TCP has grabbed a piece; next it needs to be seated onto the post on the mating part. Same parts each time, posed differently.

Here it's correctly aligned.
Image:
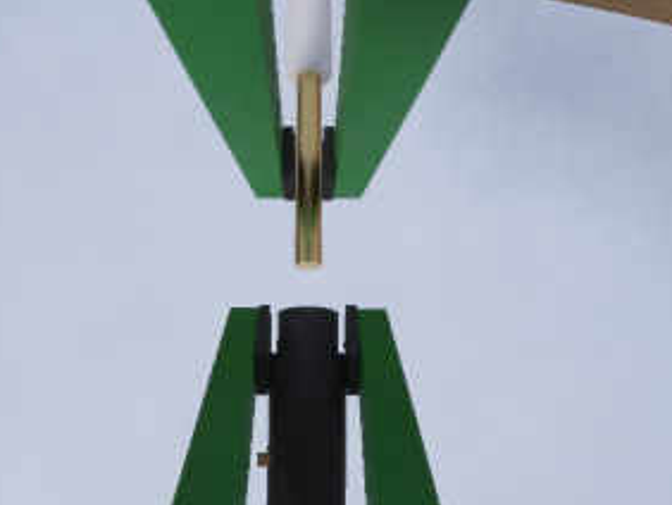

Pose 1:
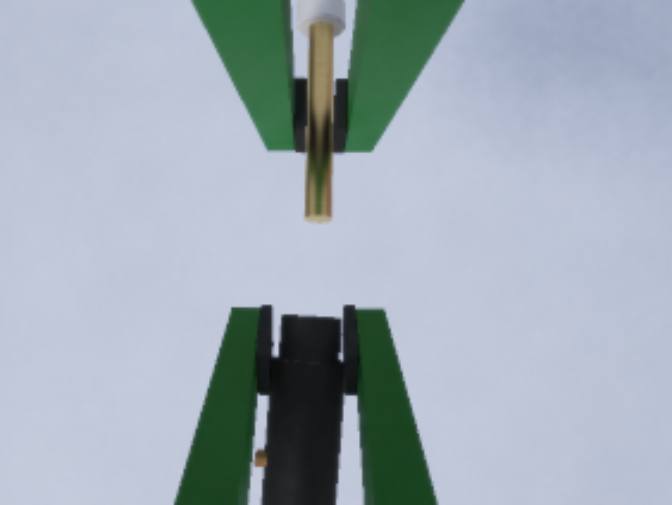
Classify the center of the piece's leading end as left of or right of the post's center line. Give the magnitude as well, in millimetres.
0.9 mm left
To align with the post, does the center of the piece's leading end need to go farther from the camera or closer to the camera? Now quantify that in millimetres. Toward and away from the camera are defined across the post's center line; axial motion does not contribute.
3.0 mm closer
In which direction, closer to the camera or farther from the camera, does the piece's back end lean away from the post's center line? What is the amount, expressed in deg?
9° farther
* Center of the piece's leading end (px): (311, 316)
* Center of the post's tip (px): (318, 219)
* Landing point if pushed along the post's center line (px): (313, 223)

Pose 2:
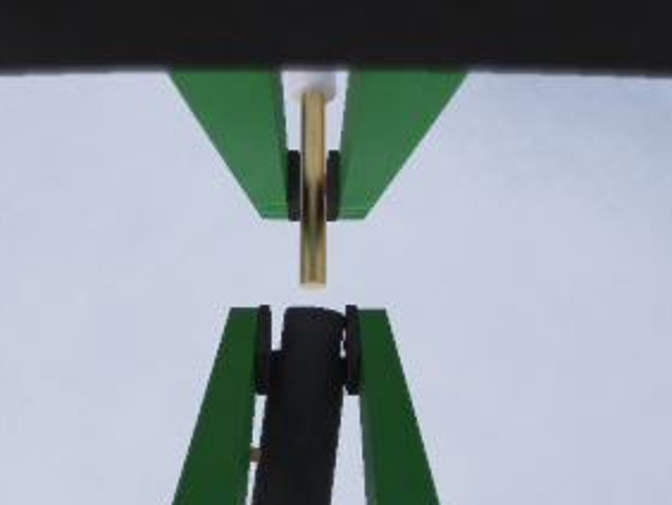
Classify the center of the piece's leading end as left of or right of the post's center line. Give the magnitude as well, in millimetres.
0.5 mm right
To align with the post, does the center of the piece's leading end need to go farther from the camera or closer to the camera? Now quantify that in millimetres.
4.2 mm farther
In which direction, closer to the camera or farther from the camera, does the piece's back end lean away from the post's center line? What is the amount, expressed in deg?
0°
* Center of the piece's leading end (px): (314, 312)
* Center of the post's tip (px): (312, 286)
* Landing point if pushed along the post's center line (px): (315, 281)

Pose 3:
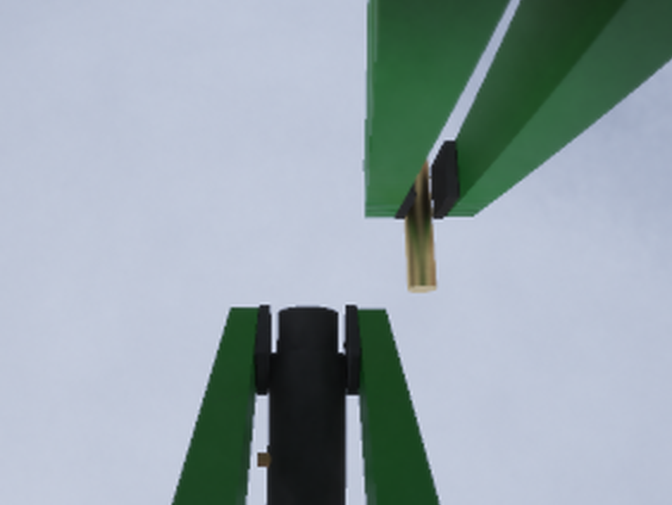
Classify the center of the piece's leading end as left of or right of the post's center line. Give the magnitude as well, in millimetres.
23.2 mm left
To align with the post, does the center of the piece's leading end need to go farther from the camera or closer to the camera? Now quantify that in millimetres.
7.0 mm closer
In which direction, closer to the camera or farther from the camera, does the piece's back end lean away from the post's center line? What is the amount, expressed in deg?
0°
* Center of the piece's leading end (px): (308, 312)
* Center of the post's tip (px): (422, 289)
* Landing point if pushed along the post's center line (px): (308, 300)
